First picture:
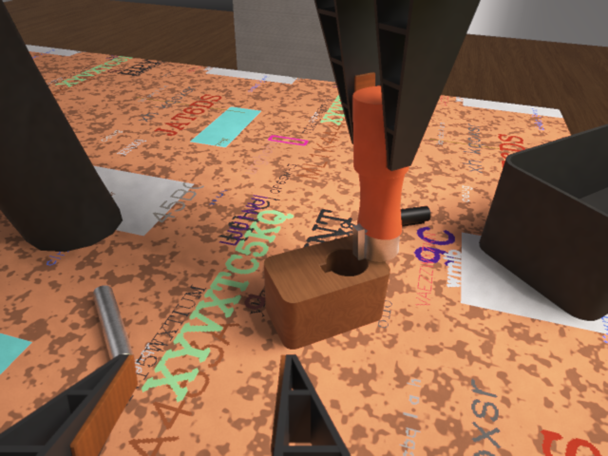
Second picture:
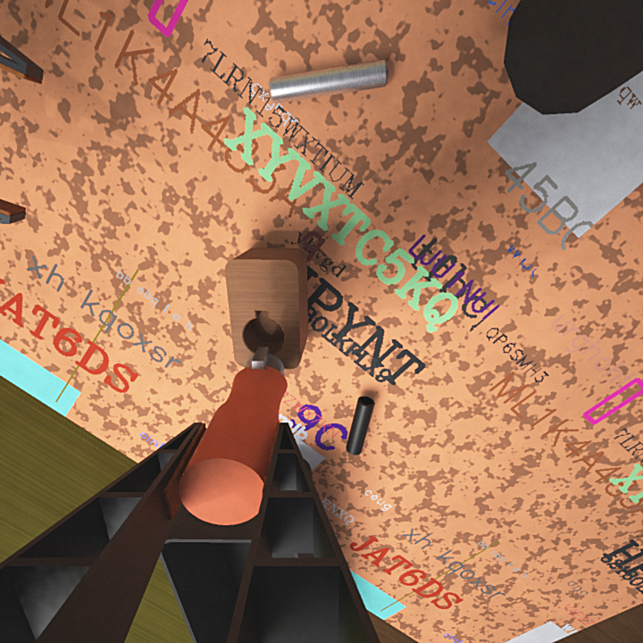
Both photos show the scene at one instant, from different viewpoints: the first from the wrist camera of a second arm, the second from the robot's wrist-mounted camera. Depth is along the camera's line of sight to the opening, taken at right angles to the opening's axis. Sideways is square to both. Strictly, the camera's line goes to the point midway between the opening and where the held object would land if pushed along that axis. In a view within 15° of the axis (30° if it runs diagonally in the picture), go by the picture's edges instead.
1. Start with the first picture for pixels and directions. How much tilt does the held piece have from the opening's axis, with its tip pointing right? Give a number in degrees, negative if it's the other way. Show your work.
Tip at (378, 250)
50 mm back along its center line: (380, 172)
If it were straight, that would be at (389, 175)
The difference has a component of 9.3 px left
At about 1.96 px/mm, that's 9.3 / 1.96 = 4.7 mm
Its rear end leans asin(4.7 / 50) = 5° that way, so its tip points right
Answer: 5
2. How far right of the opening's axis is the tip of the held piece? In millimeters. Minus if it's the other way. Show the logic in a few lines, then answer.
Tip at (378, 250), opening at (346, 261)
Gap along the axis ≈ 1.6 mm
Pushed straight in, it lands at (378, 252)
Its miss has a component of 29.8 px right
Scale that way ≈ 1.76 px/mm
Offset = 29.8 / 1.76 = 16.9 mm
Answer: 16.9
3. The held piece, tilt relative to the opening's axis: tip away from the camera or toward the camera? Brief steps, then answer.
Tip at (378, 250)
50 mm back along its center line: (380, 172)
If it were straight, that would be at (389, 175)
The difference has a component of 1.8 px away from the camera
At about 0.94 px/mm, that's 1.8 / 0.94 = 1.9 mm
Its rear end leans asin(1.9 / 50) = 2° that way, so its tip points toward the camera
Answer: toward
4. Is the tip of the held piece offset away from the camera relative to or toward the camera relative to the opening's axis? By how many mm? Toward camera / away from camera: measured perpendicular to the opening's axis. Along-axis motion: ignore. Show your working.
The first picture: tip at (378, 250), opening at (346, 261)
The second picture: tip at (265, 370), opening at (263, 336)
Let g be the gap along the axis, d the offset away from the first picture's camera, and s the offset to the right in the first picture
s ≈ 17.0 mm
In the first picture it looks 8.4 mm out along the axis: 0.76 g + 0.65 d - 0.03 s = 8.4
In the second picture it looks 10.8 mm across the axis (right is positive): 1.0 d - 0.05 s = 10.8
Solving: g = 1.8 mm, d = 11.6 mm
Answer: away, 11.6 mm
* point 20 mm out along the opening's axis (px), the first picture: (349, 233)
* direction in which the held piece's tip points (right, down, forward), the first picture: [0.06, 0.84, 0.54]
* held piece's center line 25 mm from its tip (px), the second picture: (257, 392)
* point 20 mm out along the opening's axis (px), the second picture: (253, 352)
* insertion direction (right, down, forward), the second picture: [0.08, -0.37, 0.93]
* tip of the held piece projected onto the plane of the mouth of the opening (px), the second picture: (265, 368)
